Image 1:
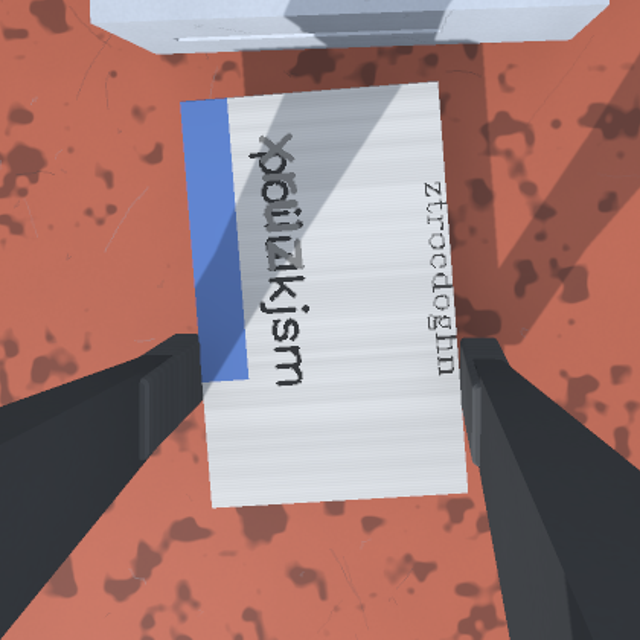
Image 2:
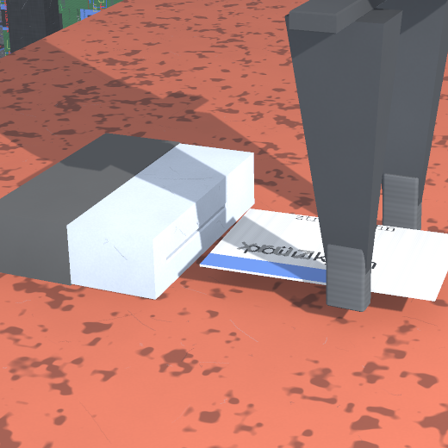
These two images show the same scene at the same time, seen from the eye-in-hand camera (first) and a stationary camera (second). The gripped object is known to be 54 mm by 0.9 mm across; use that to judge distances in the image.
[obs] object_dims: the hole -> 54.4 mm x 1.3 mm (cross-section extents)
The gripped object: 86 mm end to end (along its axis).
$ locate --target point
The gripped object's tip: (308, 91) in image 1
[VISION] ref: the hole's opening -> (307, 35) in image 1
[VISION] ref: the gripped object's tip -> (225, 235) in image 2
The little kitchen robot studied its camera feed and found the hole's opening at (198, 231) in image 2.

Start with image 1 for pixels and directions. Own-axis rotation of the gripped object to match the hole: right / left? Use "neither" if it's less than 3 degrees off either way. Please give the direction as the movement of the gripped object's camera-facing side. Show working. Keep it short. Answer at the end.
Across its tip, its midline runs from (187, 101) to (431, 81)
Matched to the hole, that would run from (187, 101) to (431, 81)
So it's rolled about 0°
So: neither
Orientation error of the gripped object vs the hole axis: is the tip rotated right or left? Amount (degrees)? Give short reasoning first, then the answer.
Tip at (308, 91)
50 mm back along its center line: (326, 329)
If it were straight, that would be at (315, 330)
The difference has a component of 10.9 px right
At about 4.85 px/mm, that's 10.9 / 4.85 = 2.2 mm
Its tail end leans asin(2.2 / 50) = 3° that way, so its tip points left
So: 3 degrees left
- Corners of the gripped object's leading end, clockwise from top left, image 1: (186, 100), (431, 81), (431, 82), (188, 101)
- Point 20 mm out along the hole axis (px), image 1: (310, 131)
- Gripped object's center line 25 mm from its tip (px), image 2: (287, 244)
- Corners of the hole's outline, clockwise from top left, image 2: (168, 257), (225, 205), (225, 208), (168, 260)
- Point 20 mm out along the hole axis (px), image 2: (245, 238)
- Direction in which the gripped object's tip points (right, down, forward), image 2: [-0.94, -0.09, 0.33]
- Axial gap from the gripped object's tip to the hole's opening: 11.7 mm
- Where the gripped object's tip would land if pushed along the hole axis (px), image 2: (198, 231)
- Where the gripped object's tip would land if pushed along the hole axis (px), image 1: (306, 35)
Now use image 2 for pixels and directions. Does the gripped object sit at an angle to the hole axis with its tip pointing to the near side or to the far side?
Near side
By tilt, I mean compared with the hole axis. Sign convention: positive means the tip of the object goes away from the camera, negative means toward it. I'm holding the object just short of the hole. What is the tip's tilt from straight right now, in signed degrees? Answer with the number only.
-2
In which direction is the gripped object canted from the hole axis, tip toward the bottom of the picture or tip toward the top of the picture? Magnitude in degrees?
1 degree down
